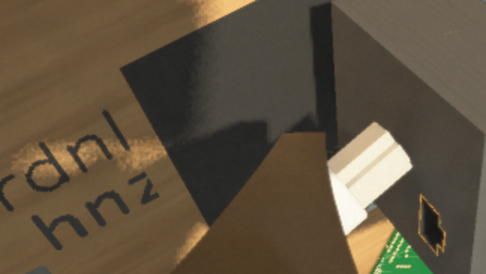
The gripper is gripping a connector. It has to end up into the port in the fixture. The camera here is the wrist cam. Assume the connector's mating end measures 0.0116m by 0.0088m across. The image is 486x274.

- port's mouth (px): x=429, y=224
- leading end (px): x=393, y=143
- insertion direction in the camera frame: [0.91, -0.31, 0.29]
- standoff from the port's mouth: 3 mm
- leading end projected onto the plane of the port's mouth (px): x=403, y=140

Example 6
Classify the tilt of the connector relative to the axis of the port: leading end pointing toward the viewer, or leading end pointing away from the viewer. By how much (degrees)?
toward, 16.2 degrees

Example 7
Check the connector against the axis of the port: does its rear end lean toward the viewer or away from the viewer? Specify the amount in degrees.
away, 16.2 degrees

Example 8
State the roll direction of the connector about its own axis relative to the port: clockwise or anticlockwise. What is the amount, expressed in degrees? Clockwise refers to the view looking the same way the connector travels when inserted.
anticlockwise, 15.1 degrees

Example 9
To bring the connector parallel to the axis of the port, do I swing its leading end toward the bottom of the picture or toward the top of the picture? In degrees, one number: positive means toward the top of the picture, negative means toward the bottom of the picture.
-19.3

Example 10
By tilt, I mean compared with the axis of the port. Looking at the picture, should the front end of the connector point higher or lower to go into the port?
lower

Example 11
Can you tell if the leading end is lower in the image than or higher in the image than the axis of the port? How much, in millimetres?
higher, 20 mm

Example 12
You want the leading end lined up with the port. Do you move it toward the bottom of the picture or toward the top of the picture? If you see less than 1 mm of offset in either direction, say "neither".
down
